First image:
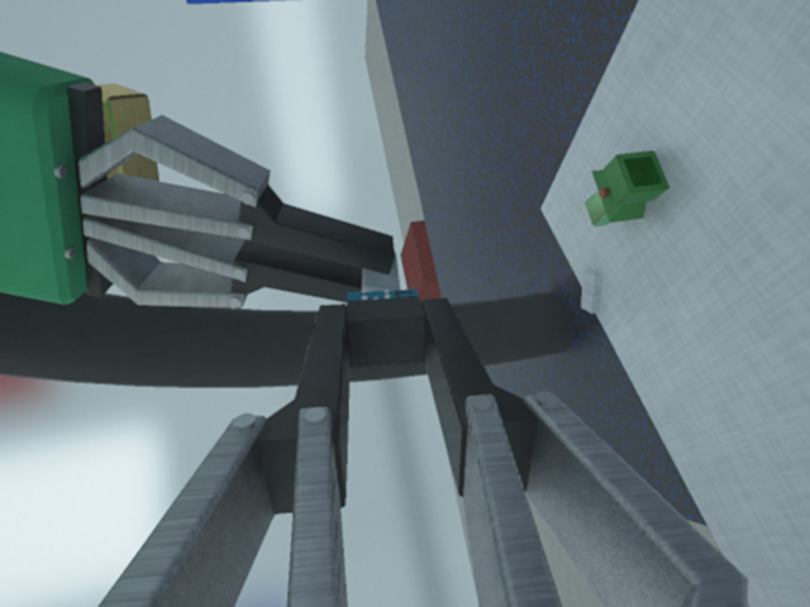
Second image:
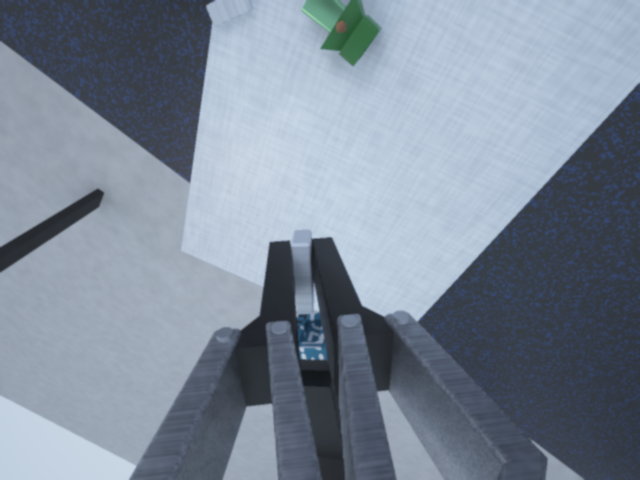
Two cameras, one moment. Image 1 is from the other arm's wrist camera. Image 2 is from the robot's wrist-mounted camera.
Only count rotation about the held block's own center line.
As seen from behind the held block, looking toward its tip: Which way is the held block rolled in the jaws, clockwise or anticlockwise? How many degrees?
7.7 deg clockwise

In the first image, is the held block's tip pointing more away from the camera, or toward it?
Toward

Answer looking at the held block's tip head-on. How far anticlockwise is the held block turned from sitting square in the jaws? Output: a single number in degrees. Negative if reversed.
7.7

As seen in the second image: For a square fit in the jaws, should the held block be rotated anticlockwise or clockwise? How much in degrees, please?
7.7 deg anticlockwise
